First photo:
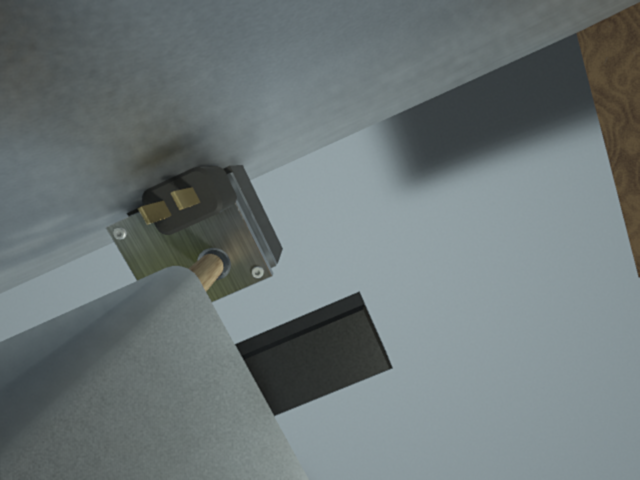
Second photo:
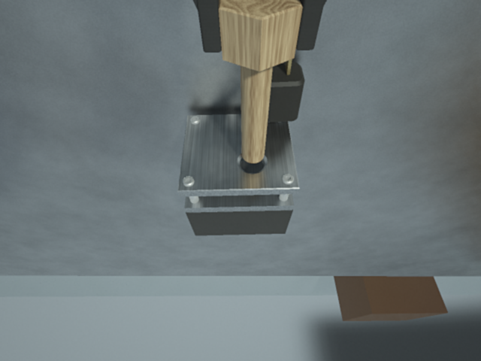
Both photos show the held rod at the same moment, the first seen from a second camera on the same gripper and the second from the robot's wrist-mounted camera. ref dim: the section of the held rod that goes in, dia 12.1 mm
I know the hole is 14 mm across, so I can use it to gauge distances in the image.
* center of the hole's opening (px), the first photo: (214, 264)
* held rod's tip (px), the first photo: (210, 266)
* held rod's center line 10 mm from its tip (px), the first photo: (204, 272)
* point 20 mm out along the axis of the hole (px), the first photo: (201, 276)
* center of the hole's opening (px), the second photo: (252, 161)
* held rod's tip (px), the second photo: (253, 154)
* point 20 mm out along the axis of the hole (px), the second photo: (253, 136)
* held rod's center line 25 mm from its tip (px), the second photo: (254, 119)
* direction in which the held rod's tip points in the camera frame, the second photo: [0.02, 0.54, 0.84]
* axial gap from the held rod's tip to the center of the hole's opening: 6 mm
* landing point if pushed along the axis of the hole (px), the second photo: (252, 160)
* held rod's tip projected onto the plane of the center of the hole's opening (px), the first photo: (213, 262)
